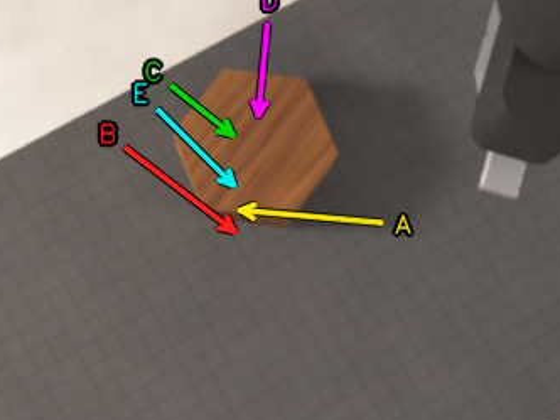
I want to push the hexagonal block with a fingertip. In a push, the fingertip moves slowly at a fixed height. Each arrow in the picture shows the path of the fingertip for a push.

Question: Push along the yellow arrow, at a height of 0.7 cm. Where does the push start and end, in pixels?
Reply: From (380, 222) to (240, 210)

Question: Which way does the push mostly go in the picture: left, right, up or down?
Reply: left

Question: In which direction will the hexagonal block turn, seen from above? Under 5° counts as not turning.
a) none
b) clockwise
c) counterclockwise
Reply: b
